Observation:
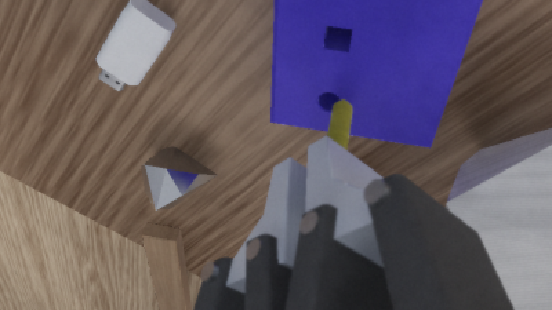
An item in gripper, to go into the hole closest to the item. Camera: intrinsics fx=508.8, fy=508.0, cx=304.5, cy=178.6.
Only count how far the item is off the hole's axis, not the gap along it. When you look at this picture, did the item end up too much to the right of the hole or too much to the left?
right

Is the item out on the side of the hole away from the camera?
No

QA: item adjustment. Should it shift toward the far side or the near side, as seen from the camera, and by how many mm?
Far side, 1 mm

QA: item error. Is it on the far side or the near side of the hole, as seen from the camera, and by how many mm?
Near side, 1 mm
